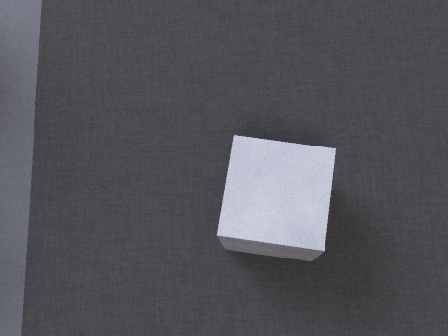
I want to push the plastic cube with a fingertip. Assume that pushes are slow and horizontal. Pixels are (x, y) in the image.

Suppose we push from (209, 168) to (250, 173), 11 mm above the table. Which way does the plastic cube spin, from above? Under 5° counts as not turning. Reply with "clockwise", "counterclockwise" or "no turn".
clockwise
